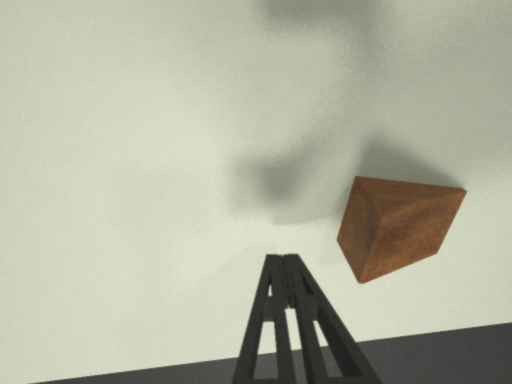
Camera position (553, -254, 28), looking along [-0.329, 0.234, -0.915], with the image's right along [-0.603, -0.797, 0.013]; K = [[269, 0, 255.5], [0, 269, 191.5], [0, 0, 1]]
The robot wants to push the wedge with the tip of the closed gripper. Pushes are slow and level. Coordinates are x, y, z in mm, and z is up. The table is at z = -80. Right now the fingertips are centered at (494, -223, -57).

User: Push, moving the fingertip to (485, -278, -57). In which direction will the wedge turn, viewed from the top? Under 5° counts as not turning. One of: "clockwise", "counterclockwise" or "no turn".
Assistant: clockwise

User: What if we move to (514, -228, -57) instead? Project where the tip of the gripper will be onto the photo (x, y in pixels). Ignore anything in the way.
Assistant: (261, 215)

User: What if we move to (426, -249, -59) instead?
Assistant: (412, 322)
